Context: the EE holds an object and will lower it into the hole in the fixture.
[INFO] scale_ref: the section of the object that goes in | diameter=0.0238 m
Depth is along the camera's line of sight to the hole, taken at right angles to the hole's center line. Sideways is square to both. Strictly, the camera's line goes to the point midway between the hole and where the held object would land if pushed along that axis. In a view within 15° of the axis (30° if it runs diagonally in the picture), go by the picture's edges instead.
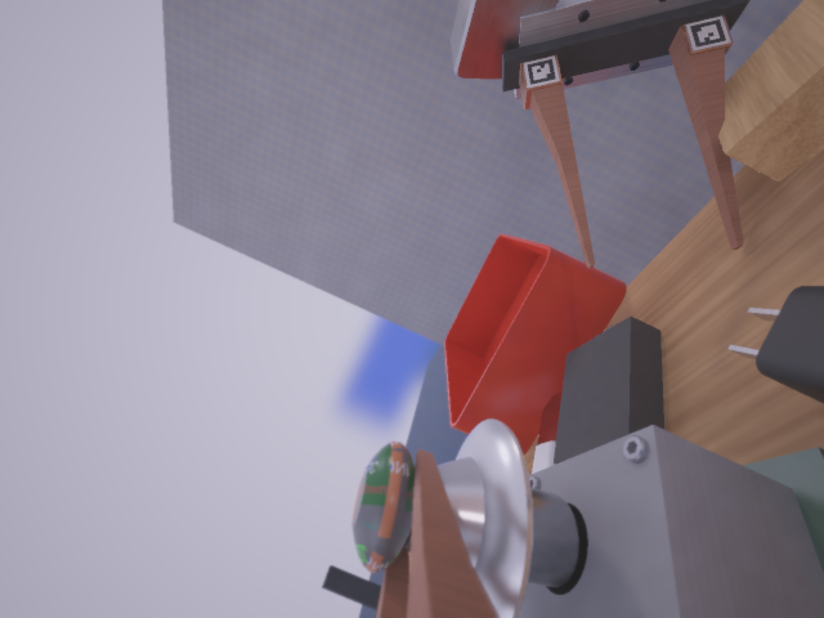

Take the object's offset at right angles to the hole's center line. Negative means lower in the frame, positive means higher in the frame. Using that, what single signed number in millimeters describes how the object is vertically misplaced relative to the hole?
+1 mm
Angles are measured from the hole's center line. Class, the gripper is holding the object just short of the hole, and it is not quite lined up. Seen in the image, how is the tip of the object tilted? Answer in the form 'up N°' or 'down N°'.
up 10°
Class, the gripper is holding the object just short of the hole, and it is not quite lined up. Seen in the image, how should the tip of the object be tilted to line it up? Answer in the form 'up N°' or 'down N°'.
down 10°
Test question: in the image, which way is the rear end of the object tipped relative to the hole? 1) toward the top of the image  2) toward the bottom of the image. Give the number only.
2
